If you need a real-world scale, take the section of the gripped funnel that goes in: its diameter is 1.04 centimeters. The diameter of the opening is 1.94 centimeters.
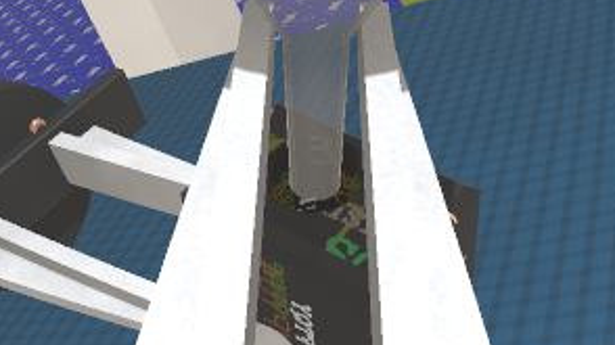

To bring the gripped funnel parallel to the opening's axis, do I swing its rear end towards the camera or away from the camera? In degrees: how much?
8° towards

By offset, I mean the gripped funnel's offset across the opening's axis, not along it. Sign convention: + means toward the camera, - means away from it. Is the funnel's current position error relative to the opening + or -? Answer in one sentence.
The error is +.

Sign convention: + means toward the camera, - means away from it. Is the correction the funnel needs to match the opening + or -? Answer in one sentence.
The correction is -.

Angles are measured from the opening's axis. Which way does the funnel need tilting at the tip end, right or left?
Right

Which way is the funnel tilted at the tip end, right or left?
Left

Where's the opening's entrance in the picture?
[313, 172]

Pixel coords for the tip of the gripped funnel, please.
[315, 184]

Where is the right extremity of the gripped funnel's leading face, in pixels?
[339, 183]

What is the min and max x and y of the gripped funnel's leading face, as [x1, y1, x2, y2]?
[290, 169, 339, 200]

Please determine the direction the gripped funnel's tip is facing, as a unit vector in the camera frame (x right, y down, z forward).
[0.01, 0.89, 0.46]

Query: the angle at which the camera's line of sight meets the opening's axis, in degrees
43

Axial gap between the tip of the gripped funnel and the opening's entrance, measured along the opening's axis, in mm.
8.2 mm

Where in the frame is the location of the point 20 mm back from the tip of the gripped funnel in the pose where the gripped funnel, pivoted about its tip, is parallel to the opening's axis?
[307, 97]

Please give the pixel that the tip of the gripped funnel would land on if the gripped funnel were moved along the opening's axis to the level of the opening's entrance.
[317, 216]
